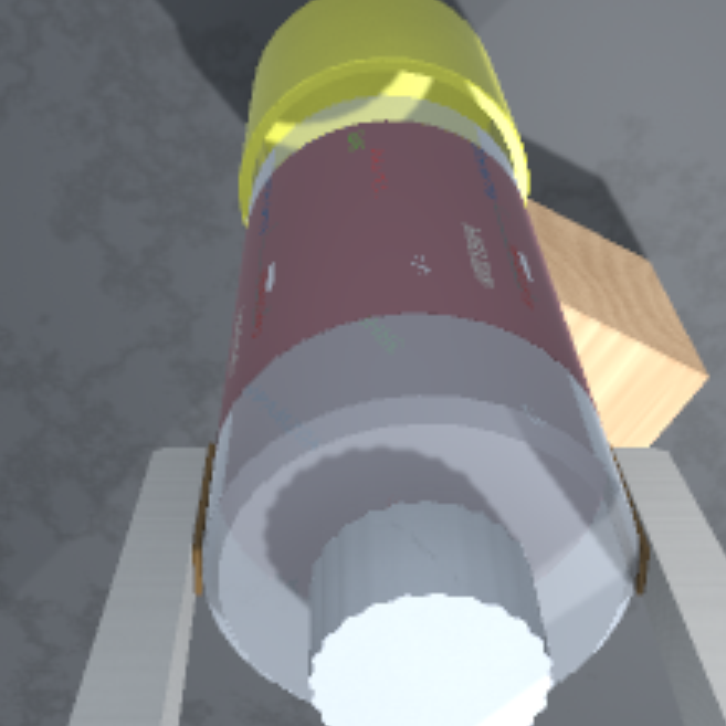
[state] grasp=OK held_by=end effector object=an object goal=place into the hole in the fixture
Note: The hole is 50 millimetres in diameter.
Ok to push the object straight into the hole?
Yes. It's lined up and straight, so guide it straight in.
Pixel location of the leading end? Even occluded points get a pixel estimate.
[384, 214]
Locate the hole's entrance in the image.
[383, 193]
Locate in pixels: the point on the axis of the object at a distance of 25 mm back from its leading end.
[392, 291]
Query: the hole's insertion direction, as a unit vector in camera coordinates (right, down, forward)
[0.00, -0.40, 0.92]
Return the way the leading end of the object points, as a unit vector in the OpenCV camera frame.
[0.00, -0.40, 0.92]
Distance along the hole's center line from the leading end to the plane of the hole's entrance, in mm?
8 mm
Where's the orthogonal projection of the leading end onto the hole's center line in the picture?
[386, 215]
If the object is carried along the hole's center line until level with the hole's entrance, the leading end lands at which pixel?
[382, 192]
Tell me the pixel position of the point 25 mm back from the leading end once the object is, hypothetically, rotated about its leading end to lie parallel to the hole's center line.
[392, 291]
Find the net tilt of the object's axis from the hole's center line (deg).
0.2
